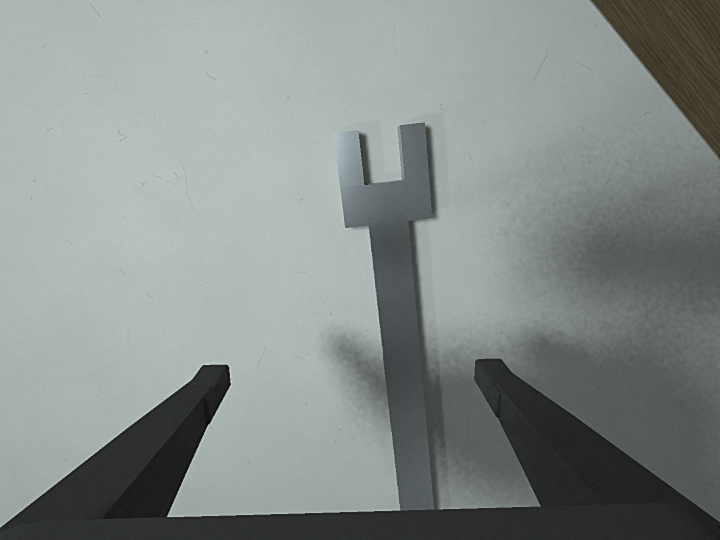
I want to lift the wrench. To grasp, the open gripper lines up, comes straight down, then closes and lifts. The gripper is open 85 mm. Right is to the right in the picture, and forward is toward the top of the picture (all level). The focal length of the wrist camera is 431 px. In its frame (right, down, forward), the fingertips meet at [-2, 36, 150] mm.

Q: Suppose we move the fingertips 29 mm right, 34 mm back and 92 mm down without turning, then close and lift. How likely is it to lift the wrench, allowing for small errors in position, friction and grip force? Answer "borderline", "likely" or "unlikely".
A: unlikely
